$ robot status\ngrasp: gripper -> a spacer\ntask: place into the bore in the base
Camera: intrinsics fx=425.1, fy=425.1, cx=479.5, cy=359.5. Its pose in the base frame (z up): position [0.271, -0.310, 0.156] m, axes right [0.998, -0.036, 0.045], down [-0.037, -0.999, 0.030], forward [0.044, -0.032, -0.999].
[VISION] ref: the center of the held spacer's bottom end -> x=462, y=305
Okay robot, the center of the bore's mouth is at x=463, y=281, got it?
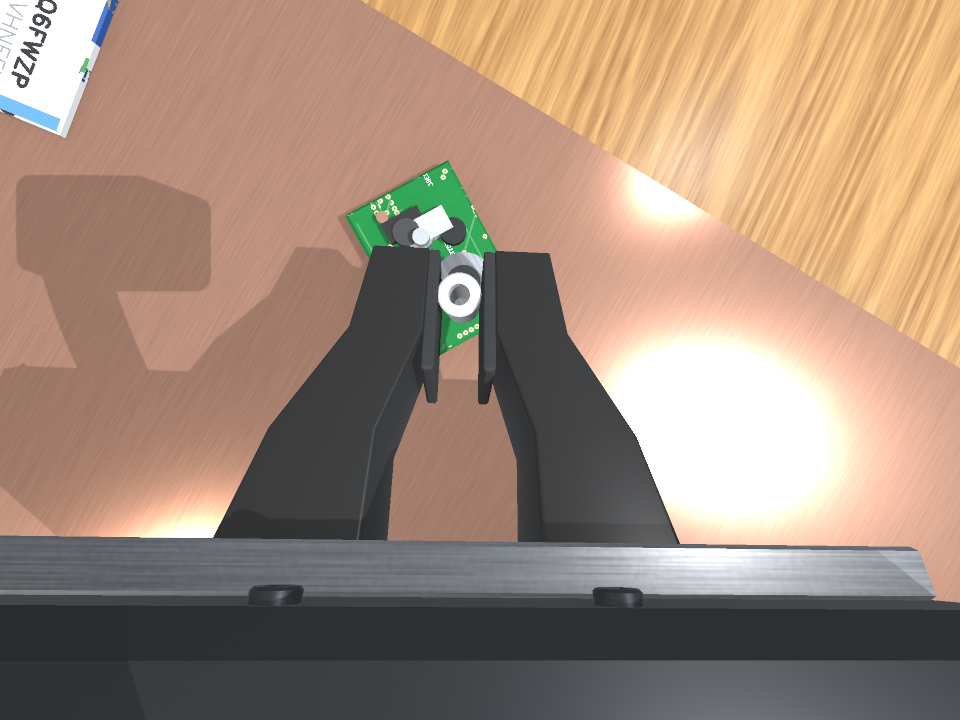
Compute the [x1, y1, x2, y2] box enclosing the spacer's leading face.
[445, 288, 479, 322]
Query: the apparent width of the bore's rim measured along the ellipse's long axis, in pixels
34 px
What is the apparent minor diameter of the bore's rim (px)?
34 px
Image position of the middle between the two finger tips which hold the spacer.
x=461, y=277
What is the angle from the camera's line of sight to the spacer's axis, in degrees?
5°
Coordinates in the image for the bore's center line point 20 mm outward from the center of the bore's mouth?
x=464, y=265
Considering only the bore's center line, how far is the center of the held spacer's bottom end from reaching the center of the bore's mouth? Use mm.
Can't tell exactly when looking along the axis: about 3 to 14 mm. A look from the side would help.
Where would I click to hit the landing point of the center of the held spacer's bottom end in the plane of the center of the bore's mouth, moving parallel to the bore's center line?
x=462, y=308
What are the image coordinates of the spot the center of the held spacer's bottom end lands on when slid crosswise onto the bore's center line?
x=463, y=277
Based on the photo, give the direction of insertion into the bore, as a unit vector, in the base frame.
[0.00, 0.00, -1.00]
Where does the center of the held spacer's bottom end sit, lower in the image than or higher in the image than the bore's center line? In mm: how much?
Lower, 6.1 mm
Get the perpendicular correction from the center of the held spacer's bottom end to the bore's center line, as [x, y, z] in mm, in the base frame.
[0.5, 6.1, 0.0]
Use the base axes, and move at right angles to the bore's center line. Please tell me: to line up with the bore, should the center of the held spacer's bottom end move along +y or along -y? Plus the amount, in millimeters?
+y, 6.1 mm
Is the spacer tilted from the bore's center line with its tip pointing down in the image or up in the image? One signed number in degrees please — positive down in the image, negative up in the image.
0
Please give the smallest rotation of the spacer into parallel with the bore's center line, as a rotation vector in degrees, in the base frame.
[0, 2, 0]
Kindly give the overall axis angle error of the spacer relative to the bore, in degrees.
2°
